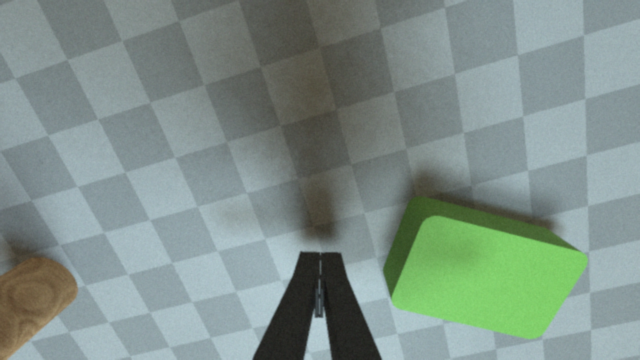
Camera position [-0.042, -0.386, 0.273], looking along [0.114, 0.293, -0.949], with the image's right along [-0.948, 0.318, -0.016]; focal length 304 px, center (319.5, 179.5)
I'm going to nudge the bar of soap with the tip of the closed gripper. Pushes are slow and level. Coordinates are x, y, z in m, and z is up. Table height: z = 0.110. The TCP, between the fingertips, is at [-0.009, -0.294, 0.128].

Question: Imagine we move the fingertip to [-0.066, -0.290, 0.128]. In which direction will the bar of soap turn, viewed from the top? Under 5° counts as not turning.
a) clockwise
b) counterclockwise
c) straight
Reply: a

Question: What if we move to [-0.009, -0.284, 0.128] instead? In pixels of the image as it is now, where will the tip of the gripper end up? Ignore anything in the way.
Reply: [326, 280]

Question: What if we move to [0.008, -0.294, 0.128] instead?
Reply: [291, 273]
